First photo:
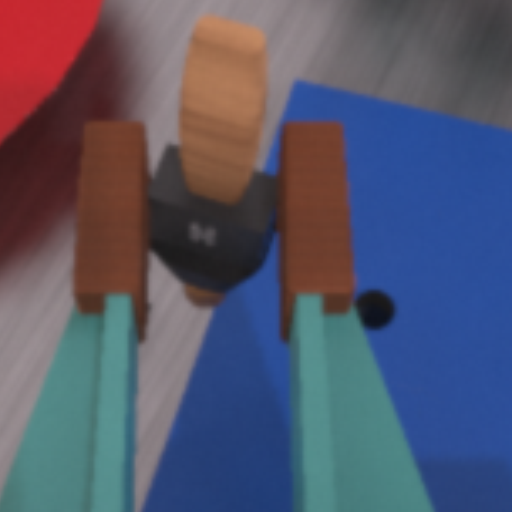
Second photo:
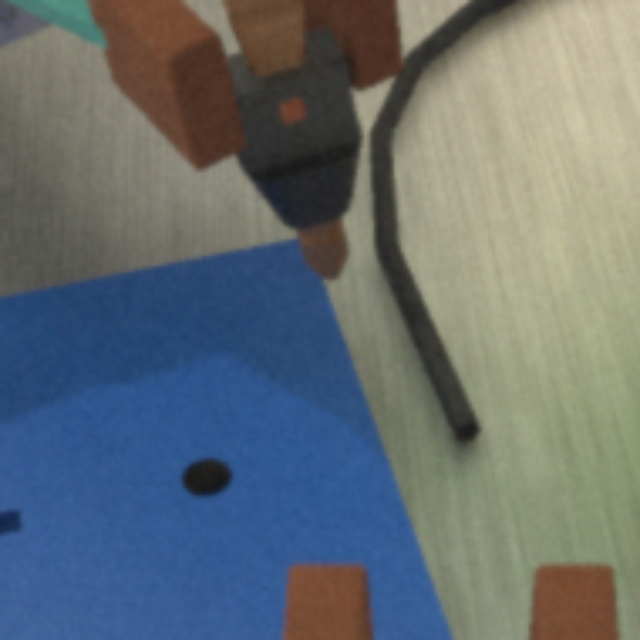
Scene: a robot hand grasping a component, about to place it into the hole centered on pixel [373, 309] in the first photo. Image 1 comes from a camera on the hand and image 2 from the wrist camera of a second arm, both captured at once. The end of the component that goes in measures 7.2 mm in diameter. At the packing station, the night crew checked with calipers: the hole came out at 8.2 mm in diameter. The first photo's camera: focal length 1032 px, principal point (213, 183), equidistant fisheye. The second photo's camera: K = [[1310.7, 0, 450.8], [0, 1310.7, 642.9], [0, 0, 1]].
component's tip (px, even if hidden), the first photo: (204, 297)
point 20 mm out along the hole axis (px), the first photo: (381, 263)
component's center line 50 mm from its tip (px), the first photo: (220, 135)
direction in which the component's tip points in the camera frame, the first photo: [-0.04, 0.50, 0.87]
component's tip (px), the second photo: (331, 273)
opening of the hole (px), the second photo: (206, 477)
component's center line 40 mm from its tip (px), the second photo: (273, 42)
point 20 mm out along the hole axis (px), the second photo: (184, 386)
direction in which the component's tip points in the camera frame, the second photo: [0.11, 0.51, 0.85]
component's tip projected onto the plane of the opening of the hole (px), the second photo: (343, 378)
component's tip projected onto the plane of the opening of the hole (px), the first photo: (214, 345)
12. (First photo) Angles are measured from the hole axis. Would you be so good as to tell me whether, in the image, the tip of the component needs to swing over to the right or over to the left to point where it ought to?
It needs to swing 7° over to the right.
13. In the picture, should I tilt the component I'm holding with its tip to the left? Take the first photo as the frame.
No
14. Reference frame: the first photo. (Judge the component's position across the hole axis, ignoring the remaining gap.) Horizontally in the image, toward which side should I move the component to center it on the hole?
The right.
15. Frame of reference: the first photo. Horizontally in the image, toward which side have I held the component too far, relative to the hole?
The left.
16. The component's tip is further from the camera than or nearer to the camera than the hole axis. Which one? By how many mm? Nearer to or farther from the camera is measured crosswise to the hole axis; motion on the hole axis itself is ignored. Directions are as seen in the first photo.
nearer, 7 mm
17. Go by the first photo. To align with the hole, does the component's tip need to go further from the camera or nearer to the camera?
further
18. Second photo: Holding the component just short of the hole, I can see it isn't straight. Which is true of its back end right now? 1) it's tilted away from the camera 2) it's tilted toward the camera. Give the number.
2
